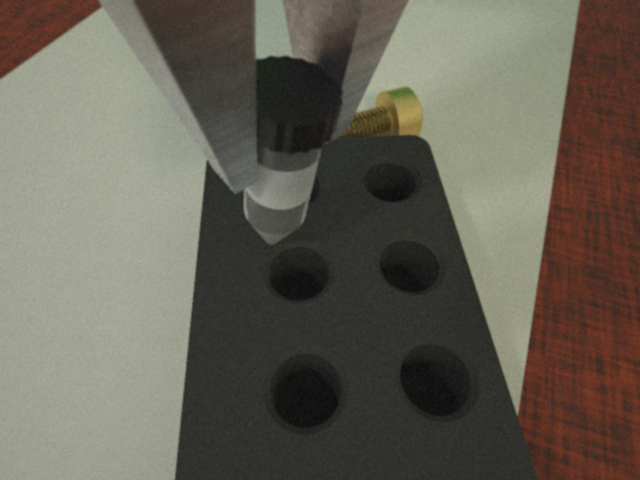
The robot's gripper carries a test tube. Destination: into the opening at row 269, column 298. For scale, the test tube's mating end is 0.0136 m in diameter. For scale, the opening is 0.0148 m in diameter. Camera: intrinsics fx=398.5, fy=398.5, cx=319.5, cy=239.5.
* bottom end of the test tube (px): [271, 238]
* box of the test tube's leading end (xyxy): [264, 233, 278, 244]
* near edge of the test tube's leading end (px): [272, 244]
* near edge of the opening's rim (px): [302, 297]
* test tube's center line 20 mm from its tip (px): [278, 186]
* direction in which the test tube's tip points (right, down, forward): [-0.17, 0.54, 0.83]
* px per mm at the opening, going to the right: 4.2
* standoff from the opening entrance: 2.3 mm
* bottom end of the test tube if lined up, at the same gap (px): [298, 265]
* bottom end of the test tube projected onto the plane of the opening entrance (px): [272, 243]
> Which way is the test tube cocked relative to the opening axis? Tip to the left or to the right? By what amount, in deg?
9 deg left
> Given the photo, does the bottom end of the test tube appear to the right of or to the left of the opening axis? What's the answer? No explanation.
left
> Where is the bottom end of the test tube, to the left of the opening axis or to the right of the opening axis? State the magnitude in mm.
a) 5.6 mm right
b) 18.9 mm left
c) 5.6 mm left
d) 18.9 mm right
c
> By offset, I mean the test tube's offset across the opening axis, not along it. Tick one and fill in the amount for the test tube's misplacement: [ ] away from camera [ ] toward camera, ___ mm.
Away from camera, 8.3 mm
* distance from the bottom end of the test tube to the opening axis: 10.0 mm
